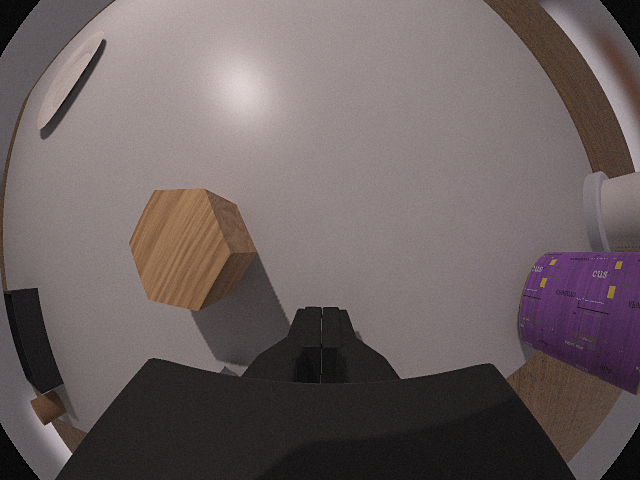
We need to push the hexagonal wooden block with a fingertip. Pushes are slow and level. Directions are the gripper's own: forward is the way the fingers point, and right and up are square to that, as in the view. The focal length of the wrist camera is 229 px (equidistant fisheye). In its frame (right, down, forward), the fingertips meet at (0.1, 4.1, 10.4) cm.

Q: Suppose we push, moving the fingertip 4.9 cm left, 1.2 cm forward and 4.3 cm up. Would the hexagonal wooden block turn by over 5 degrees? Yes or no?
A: Yes

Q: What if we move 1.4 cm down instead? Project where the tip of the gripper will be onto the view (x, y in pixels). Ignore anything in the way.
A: (321, 348)

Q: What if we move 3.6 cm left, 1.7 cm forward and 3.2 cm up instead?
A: (251, 251)

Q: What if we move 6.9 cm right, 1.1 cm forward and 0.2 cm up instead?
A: (443, 306)

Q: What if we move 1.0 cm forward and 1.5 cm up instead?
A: (322, 289)
